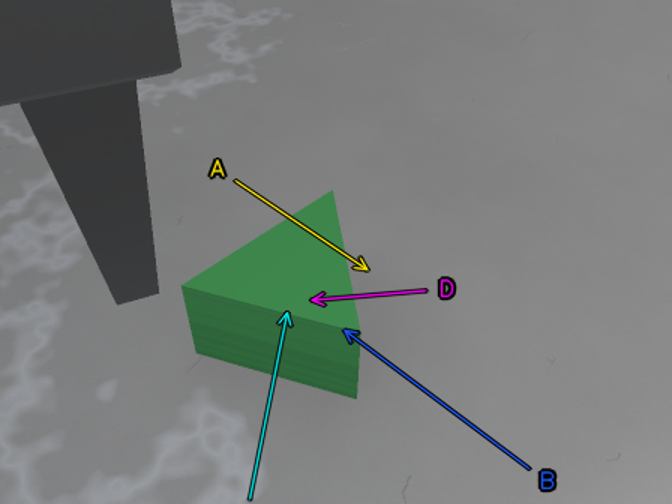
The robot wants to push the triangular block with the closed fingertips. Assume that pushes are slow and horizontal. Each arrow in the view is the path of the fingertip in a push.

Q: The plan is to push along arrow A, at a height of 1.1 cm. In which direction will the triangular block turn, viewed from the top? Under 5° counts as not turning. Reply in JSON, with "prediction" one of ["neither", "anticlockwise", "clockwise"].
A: {"prediction": "clockwise"}
